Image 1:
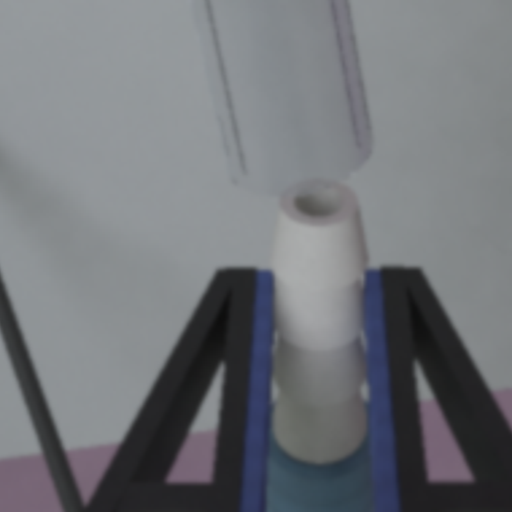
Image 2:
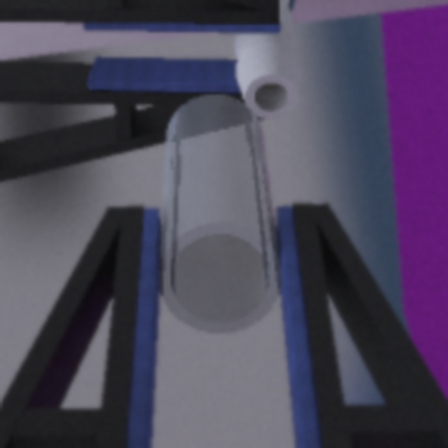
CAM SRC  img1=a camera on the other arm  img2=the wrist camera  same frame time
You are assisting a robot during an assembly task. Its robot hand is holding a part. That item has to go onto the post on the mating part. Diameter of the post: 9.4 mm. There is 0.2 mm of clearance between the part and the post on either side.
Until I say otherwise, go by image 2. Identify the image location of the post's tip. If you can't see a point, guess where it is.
x=271, y=97
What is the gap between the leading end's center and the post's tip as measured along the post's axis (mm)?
10.2 mm
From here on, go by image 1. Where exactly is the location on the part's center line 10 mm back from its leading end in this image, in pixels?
x=278, y=45
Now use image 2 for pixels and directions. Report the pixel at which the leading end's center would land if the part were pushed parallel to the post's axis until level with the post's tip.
x=213, y=89
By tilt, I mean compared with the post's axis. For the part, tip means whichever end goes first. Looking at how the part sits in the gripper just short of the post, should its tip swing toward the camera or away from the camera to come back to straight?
Its tip should swing 9° toward the camera.
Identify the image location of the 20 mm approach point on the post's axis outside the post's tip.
x=283, y=202
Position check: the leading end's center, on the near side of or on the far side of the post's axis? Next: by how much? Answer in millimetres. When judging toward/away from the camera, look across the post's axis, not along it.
Near side, 1.9 mm
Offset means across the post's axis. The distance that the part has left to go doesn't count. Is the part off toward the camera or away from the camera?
toward the camera
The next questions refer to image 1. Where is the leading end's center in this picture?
x=300, y=153
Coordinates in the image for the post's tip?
x=318, y=201
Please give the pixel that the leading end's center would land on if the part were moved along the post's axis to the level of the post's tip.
x=301, y=258
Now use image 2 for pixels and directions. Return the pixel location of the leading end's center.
x=214, y=138
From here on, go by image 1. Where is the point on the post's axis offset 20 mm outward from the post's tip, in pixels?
x=317, y=4
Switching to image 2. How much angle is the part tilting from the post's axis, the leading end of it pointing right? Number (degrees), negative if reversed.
-1
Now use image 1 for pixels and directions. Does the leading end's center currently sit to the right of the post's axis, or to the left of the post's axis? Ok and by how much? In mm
Left, 1.6 mm
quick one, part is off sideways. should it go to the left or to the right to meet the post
to the right
